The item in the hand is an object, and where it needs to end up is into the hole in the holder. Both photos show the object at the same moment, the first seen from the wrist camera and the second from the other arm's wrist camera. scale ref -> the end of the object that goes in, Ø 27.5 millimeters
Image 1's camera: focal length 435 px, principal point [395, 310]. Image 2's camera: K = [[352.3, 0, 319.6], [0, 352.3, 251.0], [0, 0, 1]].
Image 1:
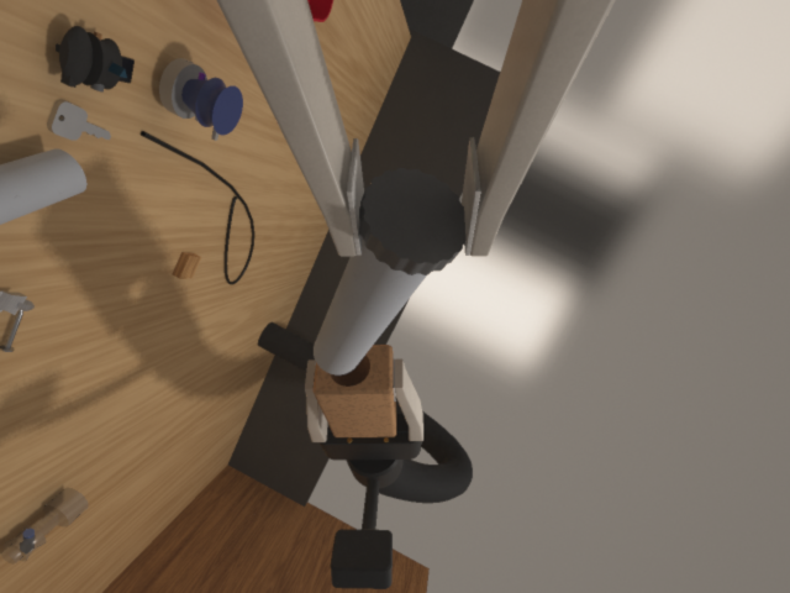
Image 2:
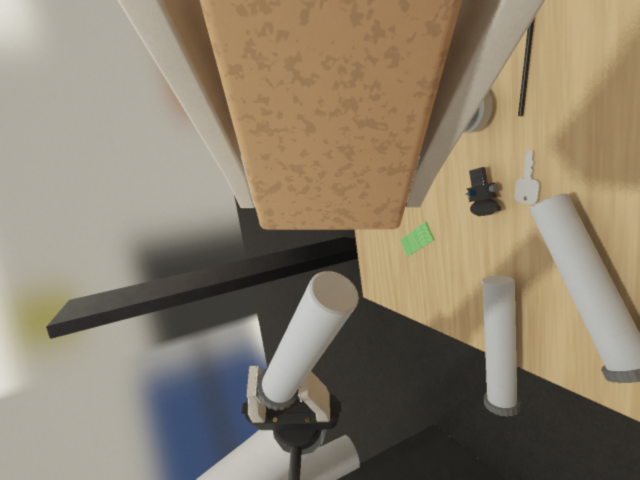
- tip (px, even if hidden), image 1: [337, 352]
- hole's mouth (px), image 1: [349, 367]
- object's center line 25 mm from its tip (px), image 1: [345, 337]
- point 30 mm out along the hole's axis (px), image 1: [344, 346]
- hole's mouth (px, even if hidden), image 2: [336, 195]
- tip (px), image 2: [334, 290]
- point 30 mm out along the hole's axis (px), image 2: [335, 236]
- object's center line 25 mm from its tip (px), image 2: [320, 315]
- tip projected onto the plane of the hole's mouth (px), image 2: [336, 227]
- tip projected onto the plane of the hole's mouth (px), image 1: [348, 389]
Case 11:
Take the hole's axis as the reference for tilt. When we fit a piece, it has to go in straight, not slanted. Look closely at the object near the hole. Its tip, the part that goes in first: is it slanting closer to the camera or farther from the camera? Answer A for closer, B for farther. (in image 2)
B
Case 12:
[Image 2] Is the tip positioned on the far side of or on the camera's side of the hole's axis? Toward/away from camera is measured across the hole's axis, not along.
camera's side
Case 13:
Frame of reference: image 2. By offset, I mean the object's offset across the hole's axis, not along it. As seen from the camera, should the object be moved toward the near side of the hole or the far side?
far
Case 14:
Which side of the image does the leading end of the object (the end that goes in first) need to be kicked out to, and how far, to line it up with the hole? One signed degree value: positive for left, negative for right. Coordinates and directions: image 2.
19°
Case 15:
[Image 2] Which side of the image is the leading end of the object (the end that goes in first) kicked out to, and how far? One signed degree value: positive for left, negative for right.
-19°
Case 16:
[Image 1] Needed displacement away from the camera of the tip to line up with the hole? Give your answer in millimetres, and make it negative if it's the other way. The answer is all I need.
16.4
